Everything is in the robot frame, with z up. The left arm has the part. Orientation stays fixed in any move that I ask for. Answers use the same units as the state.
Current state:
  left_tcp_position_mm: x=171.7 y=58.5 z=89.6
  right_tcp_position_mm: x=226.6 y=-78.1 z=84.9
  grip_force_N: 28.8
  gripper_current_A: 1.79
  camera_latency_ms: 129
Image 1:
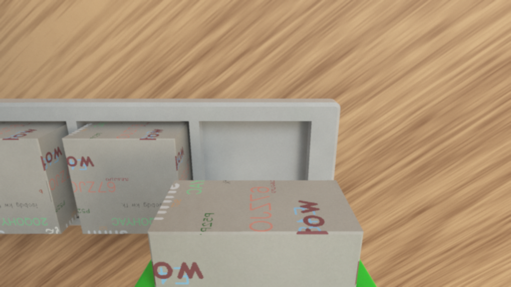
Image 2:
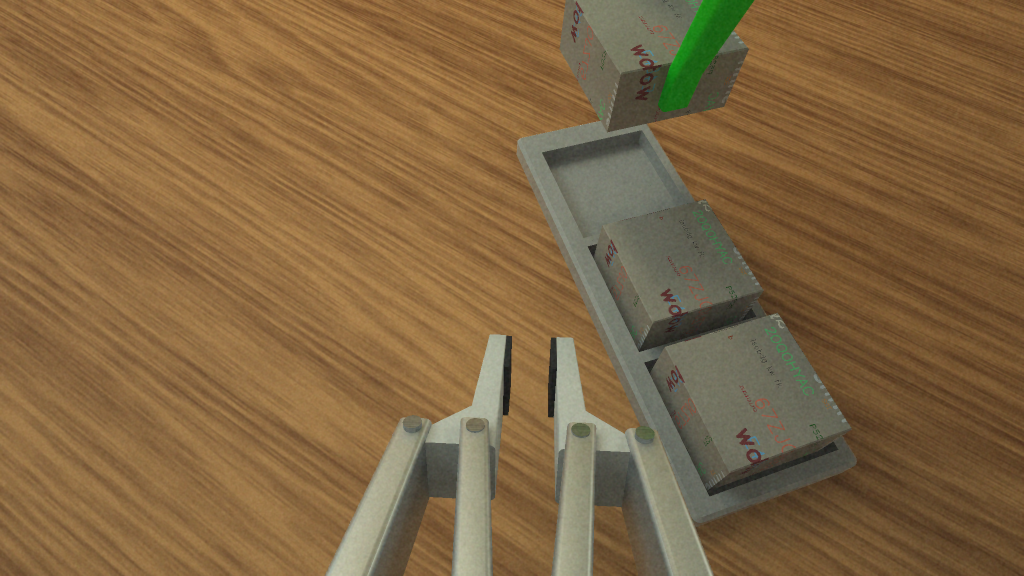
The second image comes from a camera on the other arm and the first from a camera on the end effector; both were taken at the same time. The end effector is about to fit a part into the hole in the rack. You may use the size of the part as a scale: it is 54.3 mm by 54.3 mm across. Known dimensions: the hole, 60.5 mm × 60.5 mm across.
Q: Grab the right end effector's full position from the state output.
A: x=226.6 y=-78.1 z=84.9

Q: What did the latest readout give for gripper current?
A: 1.79 A

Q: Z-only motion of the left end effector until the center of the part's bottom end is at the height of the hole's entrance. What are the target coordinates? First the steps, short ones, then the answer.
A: Now at x=171.7 y=58.5 z=89.6
Move by x=0.0 y=0.0 z=-67.2
x: 171.7 + 0.0 = 171.7
y: 58.5 + 0.0 = 58.5
z: 89.6 - 67.2 = 22.4
Final answer: x=171.7 y=58.5 z=22.4

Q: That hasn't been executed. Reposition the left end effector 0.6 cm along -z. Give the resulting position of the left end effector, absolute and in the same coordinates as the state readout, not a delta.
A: x=171.7 y=58.5 z=83.6
